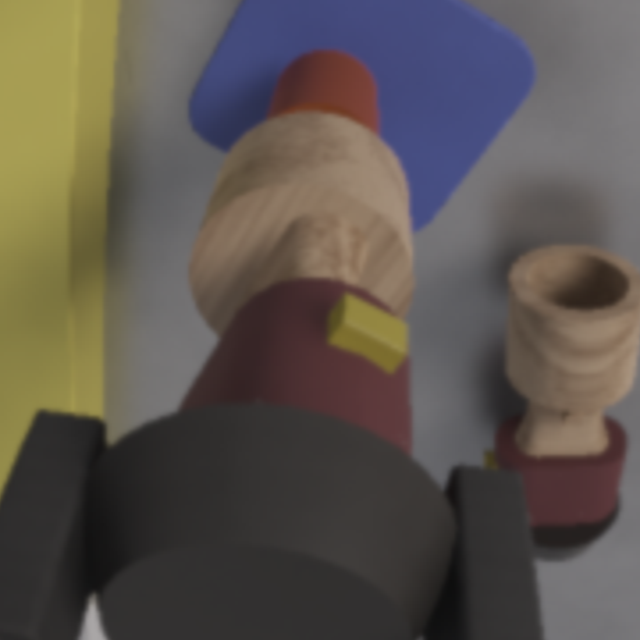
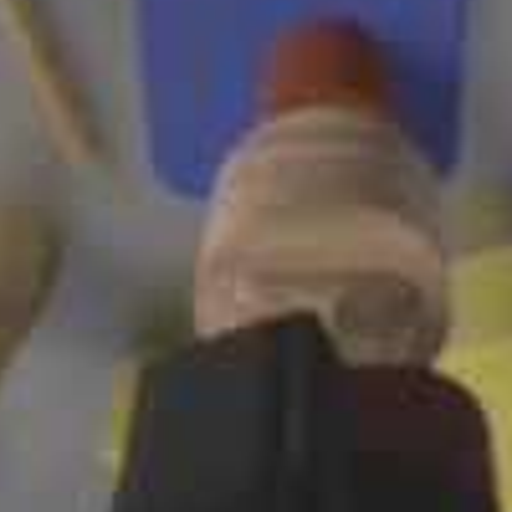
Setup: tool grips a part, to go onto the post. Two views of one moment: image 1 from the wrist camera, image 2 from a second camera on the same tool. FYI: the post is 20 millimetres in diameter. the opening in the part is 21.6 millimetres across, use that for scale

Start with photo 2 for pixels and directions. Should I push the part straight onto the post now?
Yes. It's lined up and straight, so push it straight on.
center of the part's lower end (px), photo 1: [311, 199]
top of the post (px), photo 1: [317, 157]
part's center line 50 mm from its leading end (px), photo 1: [281, 425]
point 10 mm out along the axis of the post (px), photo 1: [314, 184]
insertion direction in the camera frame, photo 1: [0.07, -0.70, 0.71]
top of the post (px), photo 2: [327, 155]
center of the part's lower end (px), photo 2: [326, 209]
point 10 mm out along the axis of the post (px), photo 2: [326, 190]
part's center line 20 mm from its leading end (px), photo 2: [325, 296]
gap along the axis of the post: 15.0 mm
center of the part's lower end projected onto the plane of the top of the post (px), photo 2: [327, 155]
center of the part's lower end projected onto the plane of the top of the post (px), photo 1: [317, 157]
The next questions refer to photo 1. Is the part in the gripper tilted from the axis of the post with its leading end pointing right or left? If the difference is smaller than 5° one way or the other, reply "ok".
ok
